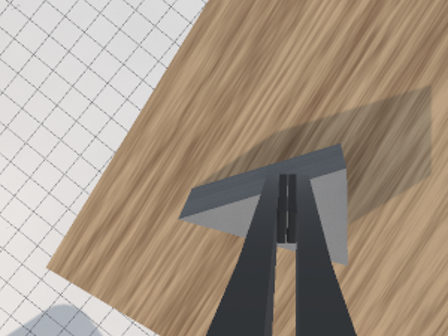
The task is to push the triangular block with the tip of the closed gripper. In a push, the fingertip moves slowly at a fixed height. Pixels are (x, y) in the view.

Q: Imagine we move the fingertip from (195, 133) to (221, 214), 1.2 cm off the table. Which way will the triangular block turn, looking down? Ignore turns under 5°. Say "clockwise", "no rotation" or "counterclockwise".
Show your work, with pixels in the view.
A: In the view, it goes mostly down.
The center of mass is at (291, 201).
The push's line passes left of the center of mass.
Pushing down, left of the center of mass, turns it counterclockwise.
Answer: counterclockwise
